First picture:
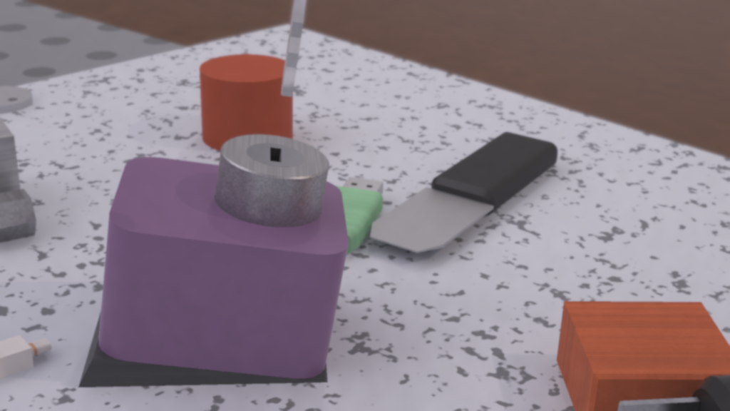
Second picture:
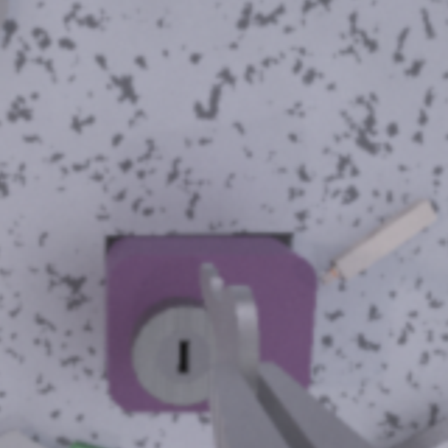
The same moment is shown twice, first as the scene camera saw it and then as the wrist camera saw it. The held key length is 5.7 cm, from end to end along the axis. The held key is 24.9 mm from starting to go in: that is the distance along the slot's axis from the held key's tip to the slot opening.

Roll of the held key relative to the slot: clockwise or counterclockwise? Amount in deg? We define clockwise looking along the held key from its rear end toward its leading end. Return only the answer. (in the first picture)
0.0°

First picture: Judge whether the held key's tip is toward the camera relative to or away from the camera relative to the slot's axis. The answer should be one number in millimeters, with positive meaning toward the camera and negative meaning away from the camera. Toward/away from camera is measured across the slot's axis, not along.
+27

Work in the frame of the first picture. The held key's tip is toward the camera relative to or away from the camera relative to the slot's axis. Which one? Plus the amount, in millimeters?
Toward, 27 mm

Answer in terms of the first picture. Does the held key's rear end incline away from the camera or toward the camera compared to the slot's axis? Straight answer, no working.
Away

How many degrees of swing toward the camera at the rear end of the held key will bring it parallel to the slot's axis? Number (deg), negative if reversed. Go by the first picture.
+10.5

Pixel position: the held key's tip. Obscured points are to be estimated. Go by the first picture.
(286, 95)

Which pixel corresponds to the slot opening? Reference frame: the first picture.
(275, 154)

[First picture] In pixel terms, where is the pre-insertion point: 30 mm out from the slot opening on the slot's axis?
(293, 36)

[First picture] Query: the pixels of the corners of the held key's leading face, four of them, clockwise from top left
(281, 93), (291, 95), (292, 96), (281, 95)

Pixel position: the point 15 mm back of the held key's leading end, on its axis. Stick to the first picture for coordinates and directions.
(296, 24)

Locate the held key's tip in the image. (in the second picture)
(205, 269)

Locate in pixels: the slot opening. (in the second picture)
(183, 357)

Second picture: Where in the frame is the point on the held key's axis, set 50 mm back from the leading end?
(241, 372)

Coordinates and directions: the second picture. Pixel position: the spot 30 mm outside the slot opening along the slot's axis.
(198, 393)

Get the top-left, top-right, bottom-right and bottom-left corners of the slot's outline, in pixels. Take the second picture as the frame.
(179, 340), (189, 340), (188, 373), (178, 373)

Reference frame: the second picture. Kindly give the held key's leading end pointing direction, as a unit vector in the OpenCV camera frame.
[0.00, -0.45, 0.89]

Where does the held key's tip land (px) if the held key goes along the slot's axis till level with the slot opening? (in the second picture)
(192, 251)

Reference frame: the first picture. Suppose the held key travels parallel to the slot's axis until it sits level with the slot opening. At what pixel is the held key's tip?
(270, 201)
